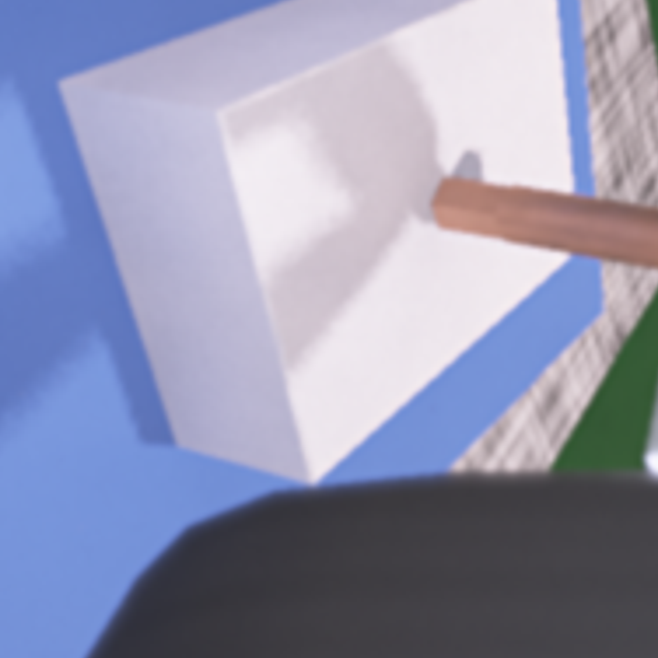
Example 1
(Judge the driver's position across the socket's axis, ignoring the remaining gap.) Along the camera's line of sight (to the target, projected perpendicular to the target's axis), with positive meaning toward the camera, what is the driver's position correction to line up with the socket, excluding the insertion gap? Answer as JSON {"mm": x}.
{"mm": -7}
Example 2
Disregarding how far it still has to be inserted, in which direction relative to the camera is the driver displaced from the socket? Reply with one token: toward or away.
toward
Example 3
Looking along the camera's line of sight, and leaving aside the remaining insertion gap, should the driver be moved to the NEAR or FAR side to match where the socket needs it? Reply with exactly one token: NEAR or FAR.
FAR
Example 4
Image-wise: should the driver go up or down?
Up
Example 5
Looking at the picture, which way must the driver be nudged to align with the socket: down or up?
Up
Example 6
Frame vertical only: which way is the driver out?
Toward the bottom
